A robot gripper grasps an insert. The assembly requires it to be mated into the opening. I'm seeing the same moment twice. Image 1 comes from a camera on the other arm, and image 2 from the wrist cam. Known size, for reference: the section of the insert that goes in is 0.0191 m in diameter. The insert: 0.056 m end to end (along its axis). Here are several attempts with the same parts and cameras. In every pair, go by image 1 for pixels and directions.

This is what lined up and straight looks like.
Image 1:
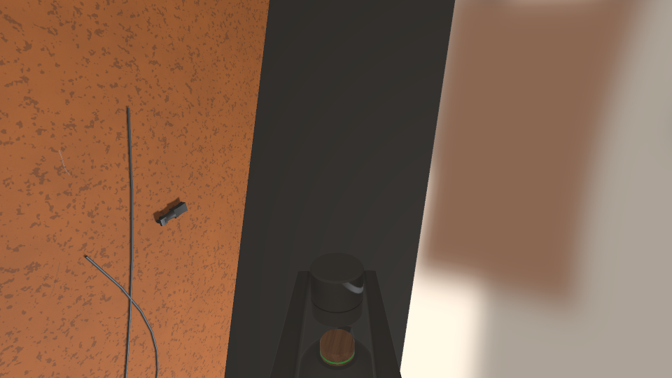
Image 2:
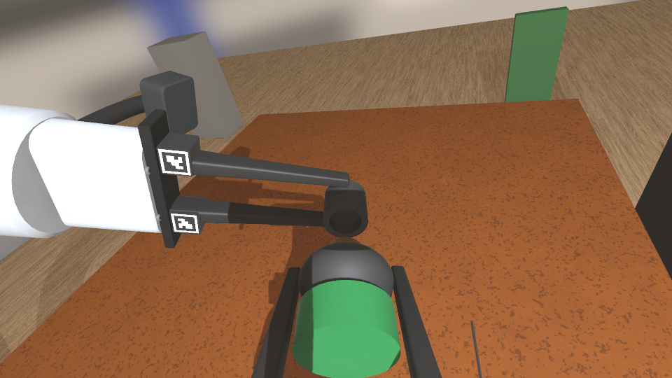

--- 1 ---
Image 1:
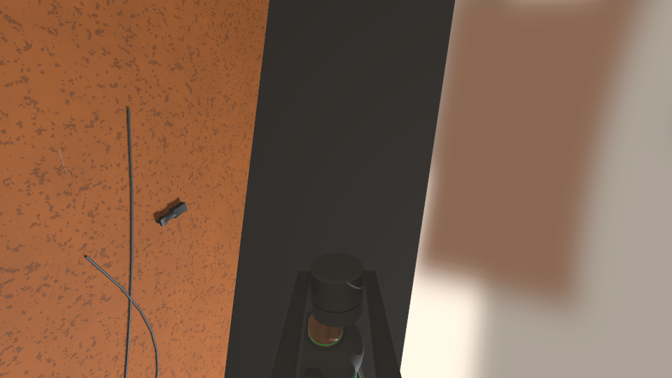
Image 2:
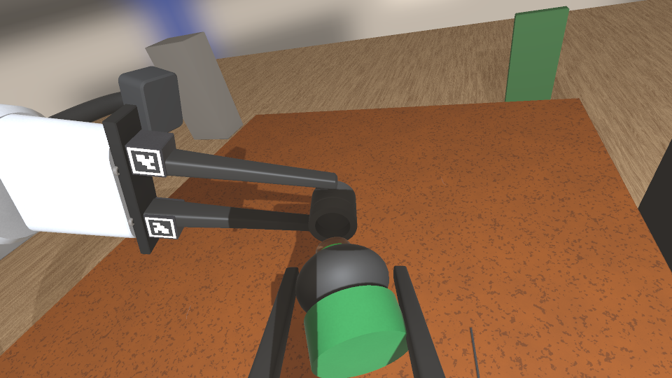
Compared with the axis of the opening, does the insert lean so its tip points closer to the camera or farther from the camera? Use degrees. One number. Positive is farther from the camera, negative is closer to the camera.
-15
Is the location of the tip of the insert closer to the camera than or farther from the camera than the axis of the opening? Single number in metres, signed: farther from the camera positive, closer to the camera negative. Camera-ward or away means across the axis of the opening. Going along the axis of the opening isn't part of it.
0.001
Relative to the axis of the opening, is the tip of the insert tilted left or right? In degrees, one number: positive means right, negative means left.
3
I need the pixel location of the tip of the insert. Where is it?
(325, 322)
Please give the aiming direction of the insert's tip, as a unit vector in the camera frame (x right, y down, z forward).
[0.06, -0.83, -0.56]

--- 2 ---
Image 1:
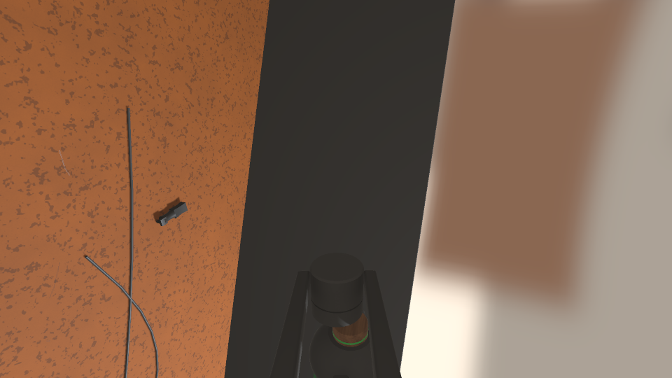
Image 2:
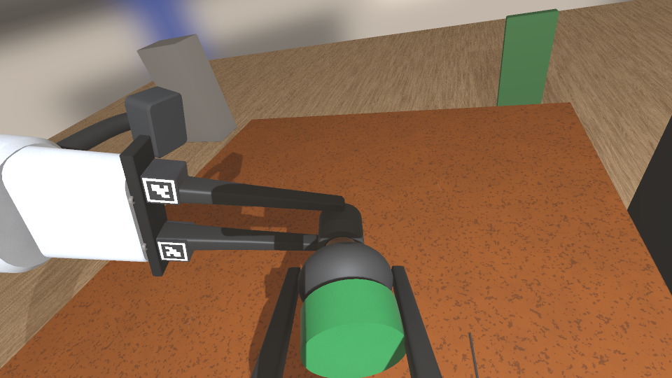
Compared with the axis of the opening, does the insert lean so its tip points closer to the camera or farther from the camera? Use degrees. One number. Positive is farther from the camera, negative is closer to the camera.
-4
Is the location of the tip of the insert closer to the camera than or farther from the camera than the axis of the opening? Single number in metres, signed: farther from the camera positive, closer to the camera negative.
-0.001
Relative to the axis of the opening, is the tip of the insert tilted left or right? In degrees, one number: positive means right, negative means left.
-1
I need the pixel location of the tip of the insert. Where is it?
(350, 321)
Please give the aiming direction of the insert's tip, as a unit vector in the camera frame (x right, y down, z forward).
[-0.02, -0.92, -0.40]

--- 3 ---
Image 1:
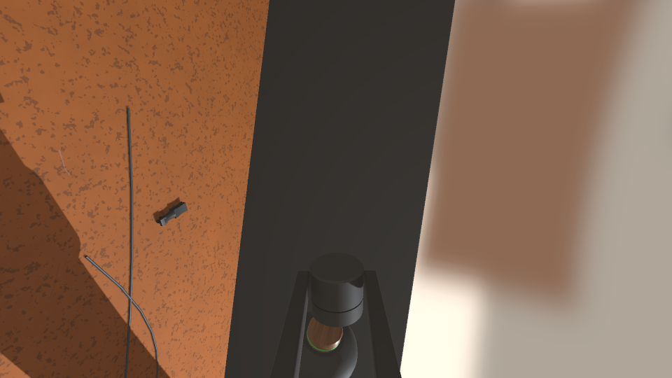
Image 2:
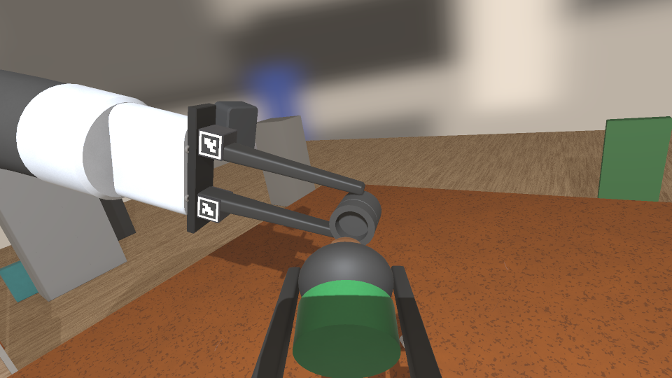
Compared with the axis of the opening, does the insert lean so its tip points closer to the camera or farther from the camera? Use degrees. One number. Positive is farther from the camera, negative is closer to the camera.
-18
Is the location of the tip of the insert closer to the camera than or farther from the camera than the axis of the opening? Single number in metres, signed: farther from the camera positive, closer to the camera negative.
0.002
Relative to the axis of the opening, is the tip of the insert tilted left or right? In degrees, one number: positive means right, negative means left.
12
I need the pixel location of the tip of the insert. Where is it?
(326, 328)
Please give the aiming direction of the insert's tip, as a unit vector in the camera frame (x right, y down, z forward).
[0.21, -0.78, -0.59]

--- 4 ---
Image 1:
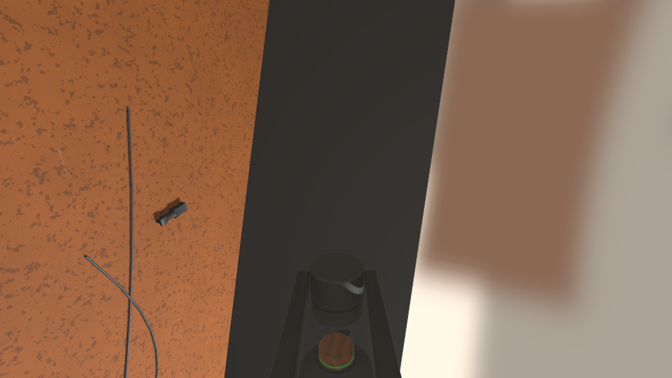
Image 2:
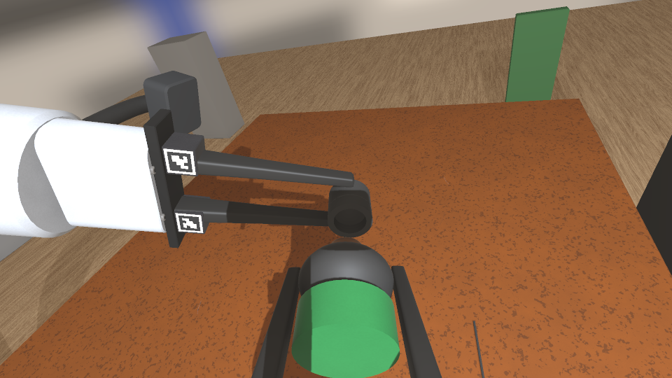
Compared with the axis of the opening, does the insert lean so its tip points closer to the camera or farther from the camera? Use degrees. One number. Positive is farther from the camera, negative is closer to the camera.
1
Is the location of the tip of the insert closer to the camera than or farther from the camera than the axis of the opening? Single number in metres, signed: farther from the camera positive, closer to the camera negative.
-0.002
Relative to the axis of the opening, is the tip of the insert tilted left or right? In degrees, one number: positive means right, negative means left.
0
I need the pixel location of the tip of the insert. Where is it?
(336, 345)
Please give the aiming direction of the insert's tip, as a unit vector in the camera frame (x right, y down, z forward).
[-0.01, -0.95, -0.32]

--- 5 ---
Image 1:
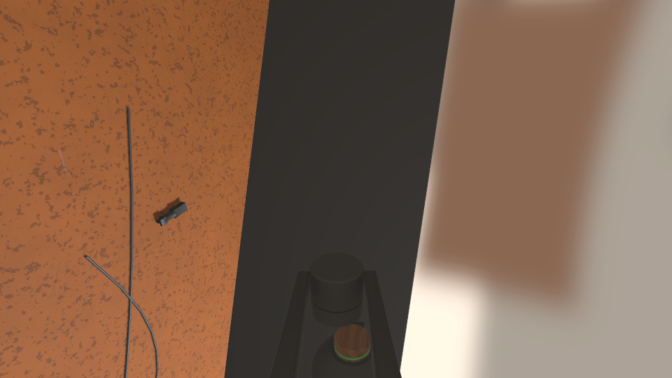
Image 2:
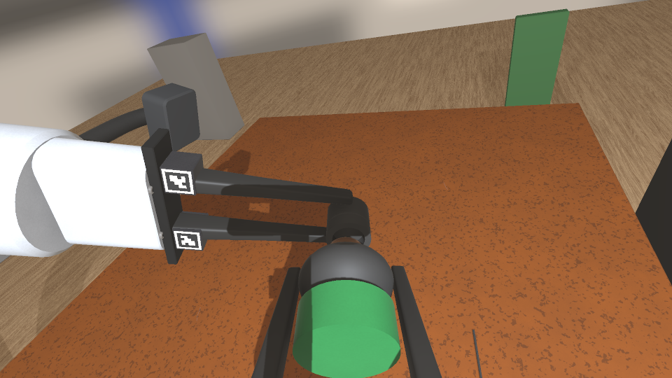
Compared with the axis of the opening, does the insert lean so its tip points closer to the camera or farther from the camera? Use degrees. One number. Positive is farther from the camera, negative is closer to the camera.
0
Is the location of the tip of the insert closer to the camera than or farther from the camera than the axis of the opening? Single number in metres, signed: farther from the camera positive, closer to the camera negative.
-0.003
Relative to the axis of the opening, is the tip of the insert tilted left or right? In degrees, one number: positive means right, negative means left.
0
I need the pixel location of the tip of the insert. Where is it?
(352, 336)
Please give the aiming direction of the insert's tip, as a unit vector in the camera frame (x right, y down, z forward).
[-0.01, -0.94, -0.33]
